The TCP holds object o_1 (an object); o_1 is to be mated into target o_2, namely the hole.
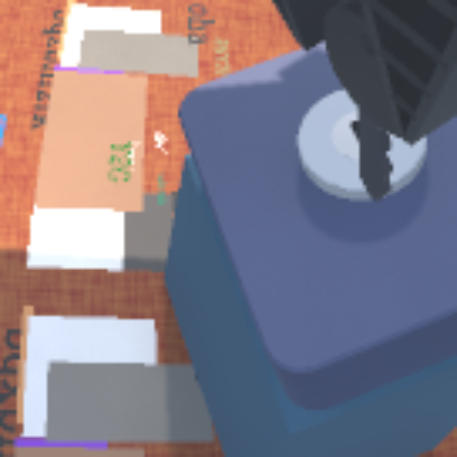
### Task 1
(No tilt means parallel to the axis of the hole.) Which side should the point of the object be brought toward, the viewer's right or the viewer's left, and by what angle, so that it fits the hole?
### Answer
The viewer's right, 2°
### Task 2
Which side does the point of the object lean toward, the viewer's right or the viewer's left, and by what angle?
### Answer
The viewer's left, 2°
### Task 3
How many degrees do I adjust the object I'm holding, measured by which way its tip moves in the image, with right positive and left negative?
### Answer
2°
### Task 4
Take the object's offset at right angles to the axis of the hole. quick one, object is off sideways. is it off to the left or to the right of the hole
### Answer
to the right
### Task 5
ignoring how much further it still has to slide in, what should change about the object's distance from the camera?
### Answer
make it farther
